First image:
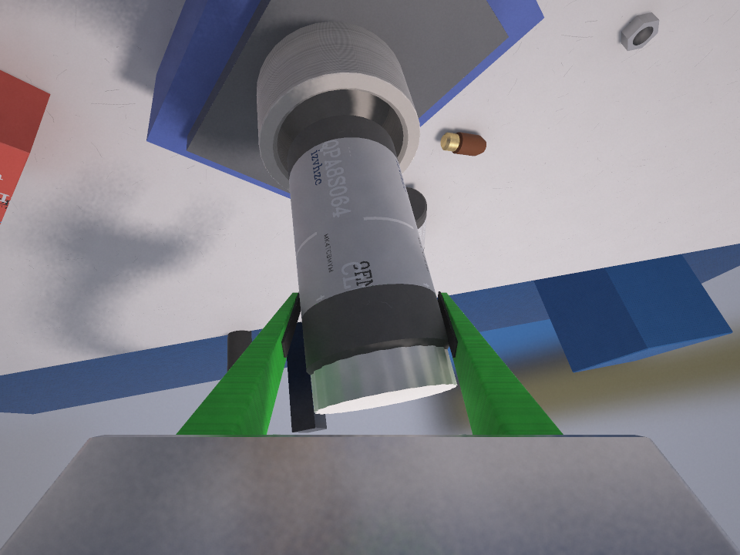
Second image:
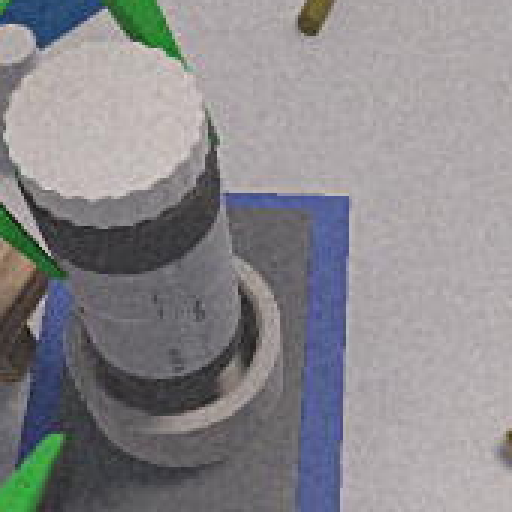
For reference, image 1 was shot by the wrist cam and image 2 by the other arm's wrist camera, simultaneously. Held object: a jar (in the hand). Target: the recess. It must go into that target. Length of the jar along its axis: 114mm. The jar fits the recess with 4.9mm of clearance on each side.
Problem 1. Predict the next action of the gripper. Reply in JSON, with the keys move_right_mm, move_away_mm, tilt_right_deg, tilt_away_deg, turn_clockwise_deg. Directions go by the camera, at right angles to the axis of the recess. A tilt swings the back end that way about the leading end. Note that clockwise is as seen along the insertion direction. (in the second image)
{"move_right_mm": 0.6, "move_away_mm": 1.3, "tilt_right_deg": 0, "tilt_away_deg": 0, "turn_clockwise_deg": 0}

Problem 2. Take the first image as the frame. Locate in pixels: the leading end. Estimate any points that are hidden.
[341, 158]

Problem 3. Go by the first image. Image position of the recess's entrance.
[342, 151]

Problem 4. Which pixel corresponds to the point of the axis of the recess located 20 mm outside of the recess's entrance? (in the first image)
[348, 182]

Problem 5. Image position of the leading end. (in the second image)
[170, 330]

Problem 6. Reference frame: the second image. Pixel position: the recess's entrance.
[172, 332]

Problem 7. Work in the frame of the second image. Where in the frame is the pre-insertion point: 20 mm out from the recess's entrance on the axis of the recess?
[164, 304]

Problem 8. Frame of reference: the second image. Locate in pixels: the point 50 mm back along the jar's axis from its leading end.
[147, 255]

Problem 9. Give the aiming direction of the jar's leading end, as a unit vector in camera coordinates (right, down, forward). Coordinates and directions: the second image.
[0.02, 0.41, 0.91]

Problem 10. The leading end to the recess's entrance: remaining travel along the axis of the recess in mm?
4 mm

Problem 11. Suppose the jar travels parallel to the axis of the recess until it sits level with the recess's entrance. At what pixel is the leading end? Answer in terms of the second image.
[171, 335]

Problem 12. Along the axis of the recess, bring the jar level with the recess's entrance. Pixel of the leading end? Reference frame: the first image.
[340, 153]

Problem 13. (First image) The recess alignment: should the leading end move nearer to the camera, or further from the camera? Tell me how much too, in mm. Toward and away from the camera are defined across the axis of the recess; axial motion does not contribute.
Nearer, 1 mm

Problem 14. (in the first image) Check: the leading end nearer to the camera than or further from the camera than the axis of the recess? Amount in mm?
Further, 1 mm
